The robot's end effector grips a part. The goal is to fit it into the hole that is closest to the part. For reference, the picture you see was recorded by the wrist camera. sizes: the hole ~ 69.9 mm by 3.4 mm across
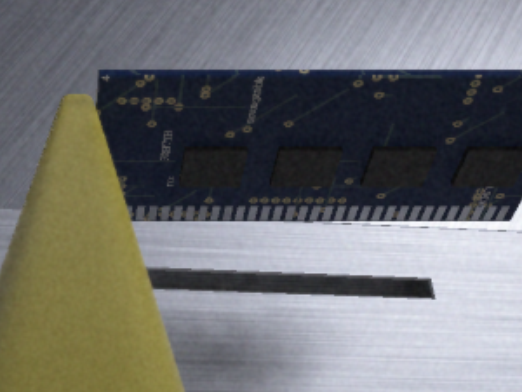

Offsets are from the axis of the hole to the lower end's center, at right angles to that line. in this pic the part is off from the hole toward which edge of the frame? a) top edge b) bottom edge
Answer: a

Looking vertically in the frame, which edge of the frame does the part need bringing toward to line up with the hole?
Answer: The bottom edge

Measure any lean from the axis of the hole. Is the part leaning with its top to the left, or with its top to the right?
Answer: Top to the left

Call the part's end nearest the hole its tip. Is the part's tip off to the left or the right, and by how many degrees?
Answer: The right, 7°

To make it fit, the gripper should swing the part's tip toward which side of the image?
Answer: Left

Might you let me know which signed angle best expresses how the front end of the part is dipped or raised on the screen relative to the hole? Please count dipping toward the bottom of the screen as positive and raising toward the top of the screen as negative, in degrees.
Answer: +15°

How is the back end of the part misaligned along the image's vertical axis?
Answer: Tilted up

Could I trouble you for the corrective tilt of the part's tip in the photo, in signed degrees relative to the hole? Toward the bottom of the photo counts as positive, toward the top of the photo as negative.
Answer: -15°
